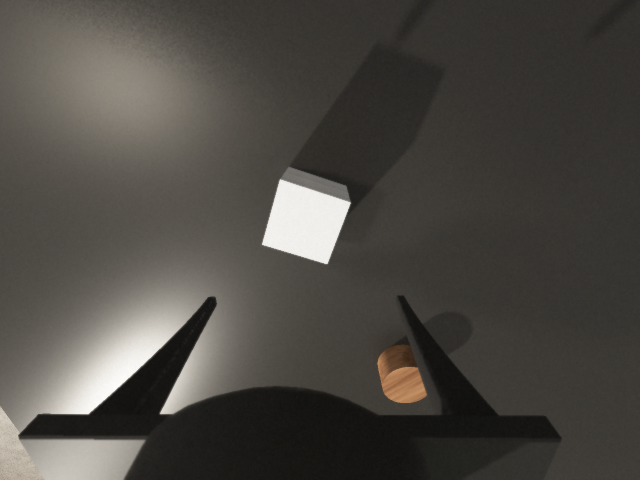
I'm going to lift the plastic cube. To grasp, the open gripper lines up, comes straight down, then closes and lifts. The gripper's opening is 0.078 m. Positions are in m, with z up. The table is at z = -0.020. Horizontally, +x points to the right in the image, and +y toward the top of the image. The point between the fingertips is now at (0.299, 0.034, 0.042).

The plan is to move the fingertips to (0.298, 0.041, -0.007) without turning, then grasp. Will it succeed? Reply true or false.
false

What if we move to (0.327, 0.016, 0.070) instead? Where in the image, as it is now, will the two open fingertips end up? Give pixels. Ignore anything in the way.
(273, 384) and (486, 384)
